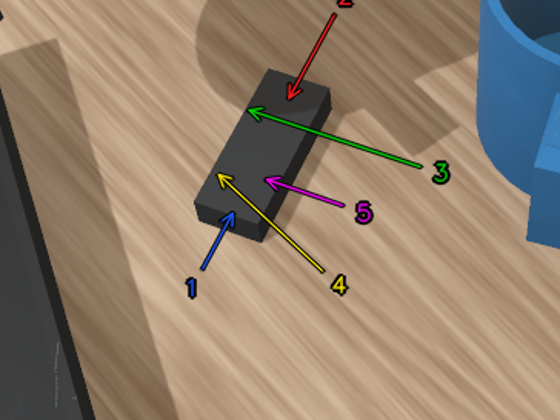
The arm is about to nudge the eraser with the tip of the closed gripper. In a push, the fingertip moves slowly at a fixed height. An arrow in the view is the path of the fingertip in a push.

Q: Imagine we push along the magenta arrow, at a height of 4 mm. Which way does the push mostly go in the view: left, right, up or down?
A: left

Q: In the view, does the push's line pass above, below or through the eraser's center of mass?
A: Below it

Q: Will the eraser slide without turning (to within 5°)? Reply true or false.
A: false
